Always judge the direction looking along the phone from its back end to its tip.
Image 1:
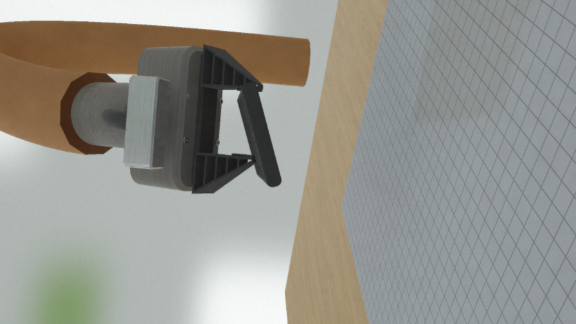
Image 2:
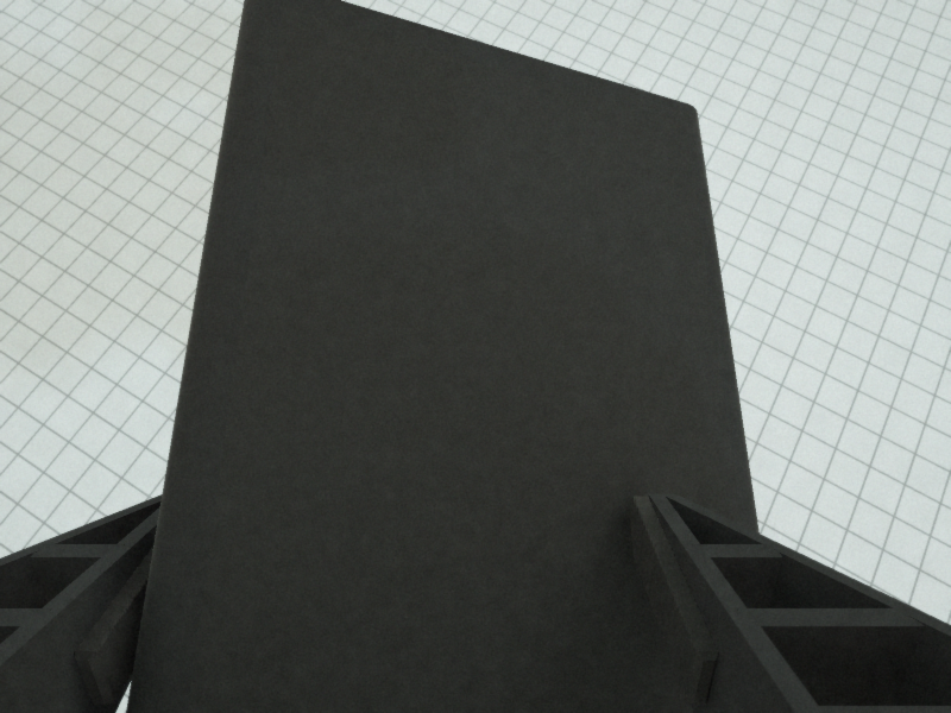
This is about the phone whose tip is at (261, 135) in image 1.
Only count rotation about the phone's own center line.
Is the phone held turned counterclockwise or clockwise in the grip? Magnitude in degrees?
20° clockwise

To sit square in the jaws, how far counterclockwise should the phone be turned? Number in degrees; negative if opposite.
20
